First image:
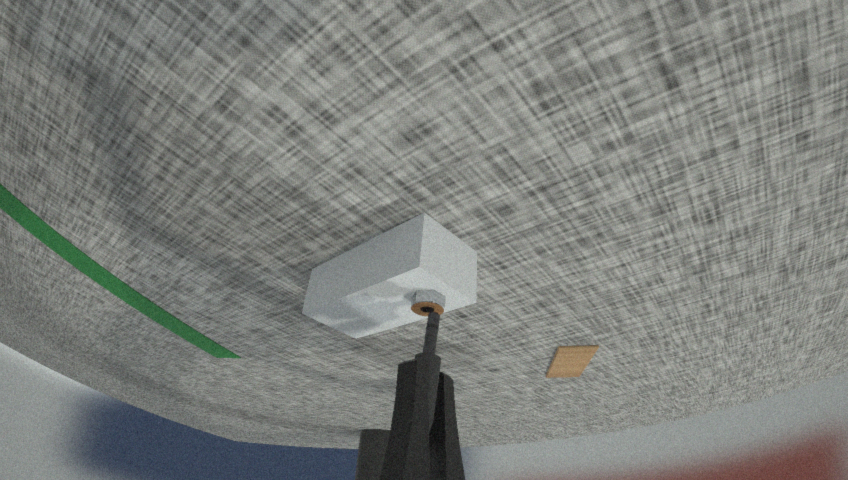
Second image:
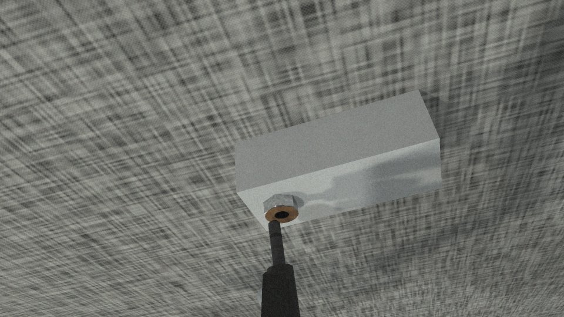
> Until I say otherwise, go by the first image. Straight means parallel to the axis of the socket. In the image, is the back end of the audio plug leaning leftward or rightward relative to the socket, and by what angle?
Leftward, 3°

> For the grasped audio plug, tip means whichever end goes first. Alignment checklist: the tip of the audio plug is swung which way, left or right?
right

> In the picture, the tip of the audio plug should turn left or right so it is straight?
left

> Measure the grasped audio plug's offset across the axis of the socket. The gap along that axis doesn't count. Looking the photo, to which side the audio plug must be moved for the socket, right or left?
Left

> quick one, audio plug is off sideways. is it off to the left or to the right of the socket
to the right

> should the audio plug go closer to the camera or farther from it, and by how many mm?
farther from the camera, 1.4 mm

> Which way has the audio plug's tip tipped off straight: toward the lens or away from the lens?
Away from the lens, by 3°.
